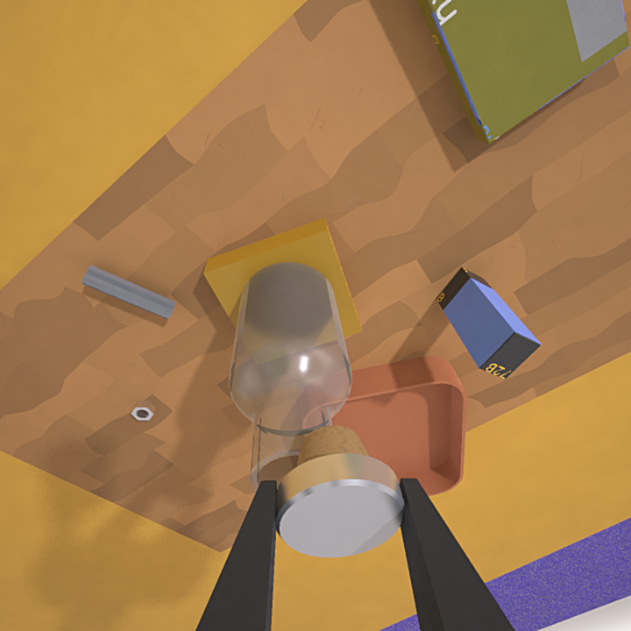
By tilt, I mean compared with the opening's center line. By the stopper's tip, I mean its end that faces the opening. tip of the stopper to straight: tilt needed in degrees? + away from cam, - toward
-3°
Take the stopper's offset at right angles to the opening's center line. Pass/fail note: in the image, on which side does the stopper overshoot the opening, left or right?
Right
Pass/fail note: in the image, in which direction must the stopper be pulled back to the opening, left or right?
Left
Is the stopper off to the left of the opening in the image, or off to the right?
It's off to the right.
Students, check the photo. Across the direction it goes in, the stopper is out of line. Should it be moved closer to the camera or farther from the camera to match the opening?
Farther
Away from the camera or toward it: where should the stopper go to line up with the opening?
Away from it
